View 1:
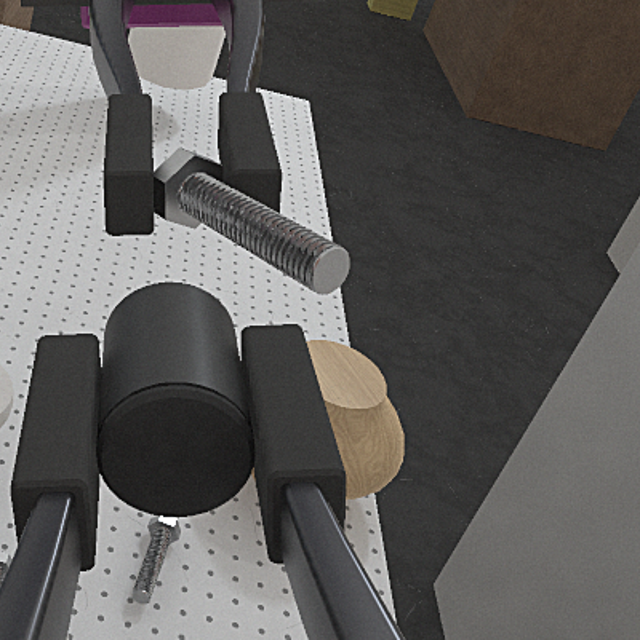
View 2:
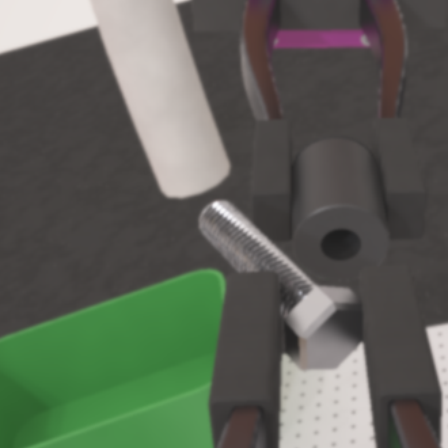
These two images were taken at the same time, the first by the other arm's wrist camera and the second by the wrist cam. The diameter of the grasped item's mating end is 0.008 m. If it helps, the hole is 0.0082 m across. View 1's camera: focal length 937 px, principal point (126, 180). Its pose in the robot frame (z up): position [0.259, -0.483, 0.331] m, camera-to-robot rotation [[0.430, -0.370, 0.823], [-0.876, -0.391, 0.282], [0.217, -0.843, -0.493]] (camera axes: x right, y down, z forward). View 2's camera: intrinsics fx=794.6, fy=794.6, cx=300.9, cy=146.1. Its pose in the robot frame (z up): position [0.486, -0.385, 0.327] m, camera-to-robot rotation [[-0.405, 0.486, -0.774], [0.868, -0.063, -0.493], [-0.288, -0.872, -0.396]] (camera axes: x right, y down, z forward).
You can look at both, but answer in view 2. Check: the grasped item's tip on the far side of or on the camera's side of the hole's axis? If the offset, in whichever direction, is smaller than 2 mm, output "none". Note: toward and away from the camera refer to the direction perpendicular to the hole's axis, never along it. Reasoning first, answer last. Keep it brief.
View 2: tip at (216, 217), hole at (340, 244)
View 1: tip at (331, 271), hole at (169, 338)
Let g be the gap along the axis, d the offset away from view 2's camera, and s the offset to the right in view 2
s ≈ -24.5 mm
In view 2 it looks -7.2 mm out along the axis: 0.63 g + 0.77 d + 0.09 s = -7.2
In view 1 it looks 8.6 mm out along the axis: 0.54 g - 0.84 d - 0.03 s = 8.6
Solving: g = 2.0 mm, d = -8.1 mm
So: Camera's side

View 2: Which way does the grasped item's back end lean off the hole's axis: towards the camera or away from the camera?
Towards

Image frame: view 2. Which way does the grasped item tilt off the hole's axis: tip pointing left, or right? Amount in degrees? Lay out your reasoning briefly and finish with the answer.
Tip at (216, 217)
30 mm back along its center line: (301, 304)
If it were straight, that would be at (202, 330)
The difference has a component of 98.1 px right
At about 6.14 px/mm, that's 98.1 / 6.14 = 16.0 mm
Its back end leans asin(16.0 / 30) = 32° that way, so its tip points left
So: 32° left
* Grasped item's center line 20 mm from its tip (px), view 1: (246, 222)
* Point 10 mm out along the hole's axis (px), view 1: (167, 304)
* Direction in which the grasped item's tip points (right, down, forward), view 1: [0.52, 0.33, -0.79]
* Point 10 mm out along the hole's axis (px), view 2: (343, 278)
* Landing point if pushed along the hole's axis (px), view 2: (217, 211)
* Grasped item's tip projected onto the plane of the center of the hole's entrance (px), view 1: (334, 278)
